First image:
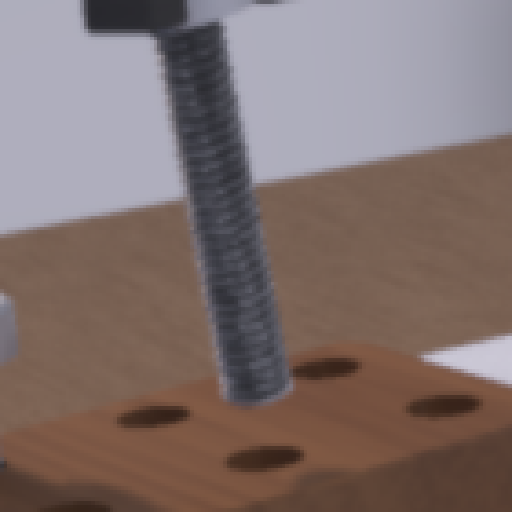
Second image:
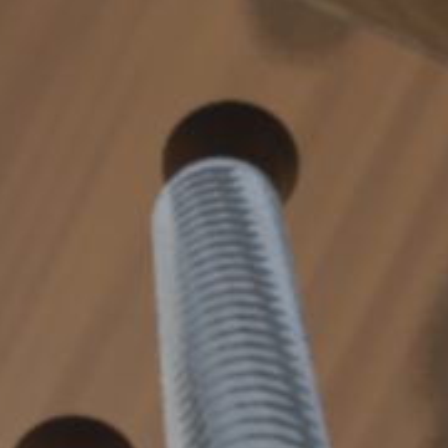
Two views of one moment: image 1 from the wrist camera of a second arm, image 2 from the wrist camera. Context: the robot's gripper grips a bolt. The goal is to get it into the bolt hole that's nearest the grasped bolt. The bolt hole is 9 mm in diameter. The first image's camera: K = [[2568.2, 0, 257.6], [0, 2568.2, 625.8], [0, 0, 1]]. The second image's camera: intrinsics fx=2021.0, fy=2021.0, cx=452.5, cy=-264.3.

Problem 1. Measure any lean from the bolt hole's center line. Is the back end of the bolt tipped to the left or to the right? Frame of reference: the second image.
right
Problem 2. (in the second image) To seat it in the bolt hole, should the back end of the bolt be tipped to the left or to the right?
left
